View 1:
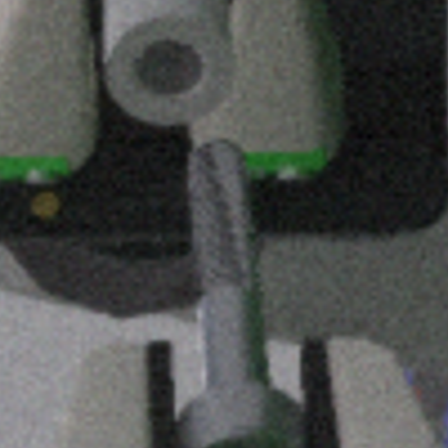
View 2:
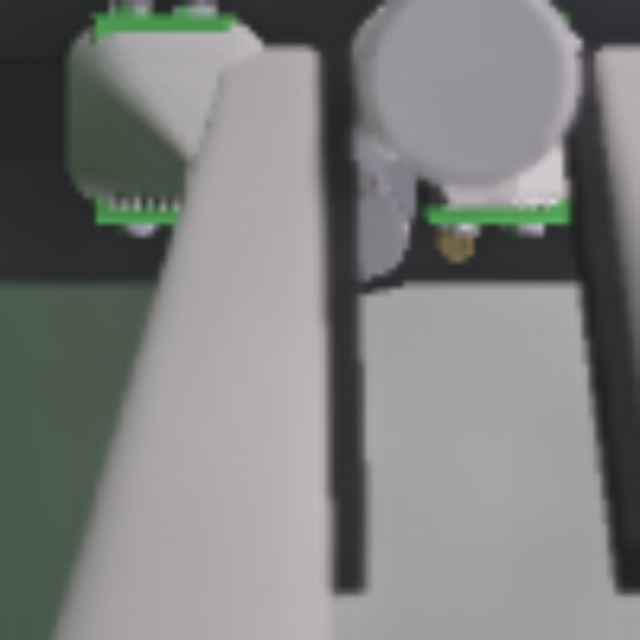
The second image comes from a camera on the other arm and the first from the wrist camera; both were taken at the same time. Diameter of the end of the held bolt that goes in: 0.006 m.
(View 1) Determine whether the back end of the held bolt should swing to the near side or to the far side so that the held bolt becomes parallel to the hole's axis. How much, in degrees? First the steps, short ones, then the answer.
If it were straight, the held bolt would be seen about 38° from end-on
It's seen about 36° from end-on
Its back end leans 38 - 36 = 2° to the near side, so its tip points to the far side
=> 2 degrees to the far side
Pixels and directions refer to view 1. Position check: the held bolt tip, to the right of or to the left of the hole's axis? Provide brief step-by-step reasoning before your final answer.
Tip at (216, 161), hole at (170, 72)
Gap along the axis ≈ 0.3 mm
Pushed straight in, it lands at (216, 160)
Its miss has a component of 39.7 px right
Scale that way ≈ 10.27 px/mm
Offset = 39.7 / 10.27 = 3.9 mm
=> Right
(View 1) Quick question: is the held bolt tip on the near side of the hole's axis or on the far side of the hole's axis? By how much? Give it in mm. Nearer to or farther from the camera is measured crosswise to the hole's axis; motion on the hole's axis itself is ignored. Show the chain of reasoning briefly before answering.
Tip at (216, 161), hole at (170, 72)
Gap along the axis ≈ 0.3 mm
Pushed straight in, it lands at (216, 160)
Its miss has a component of 91.5 px to the far side
Scale that way ≈ 8.35 px/mm
Offset = 91.5 / 8.35 = 11.0 mm
=> 11.0 mm to the far side
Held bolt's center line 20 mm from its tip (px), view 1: (228, 290)
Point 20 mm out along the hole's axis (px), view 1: (178, 205)
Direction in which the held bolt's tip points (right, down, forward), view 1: [-0.01, -0.69, 0.72]
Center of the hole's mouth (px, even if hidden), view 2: (434, 80)
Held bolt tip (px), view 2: (365, 235)
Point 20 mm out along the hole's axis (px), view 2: (418, 82)
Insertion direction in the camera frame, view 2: [0.00, 0.01, -1.00]
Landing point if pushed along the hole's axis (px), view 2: (365, 236)
